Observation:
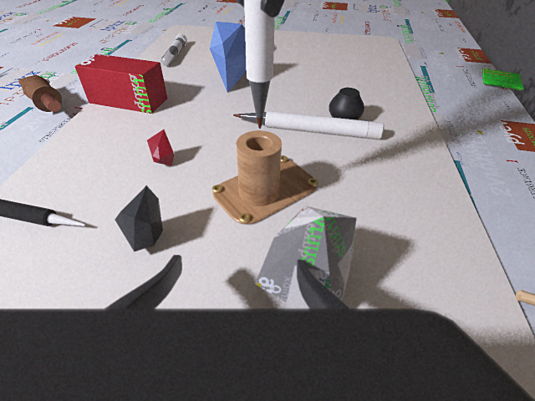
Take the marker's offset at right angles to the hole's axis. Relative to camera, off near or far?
Near
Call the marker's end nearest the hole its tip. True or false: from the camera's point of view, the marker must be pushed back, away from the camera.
True
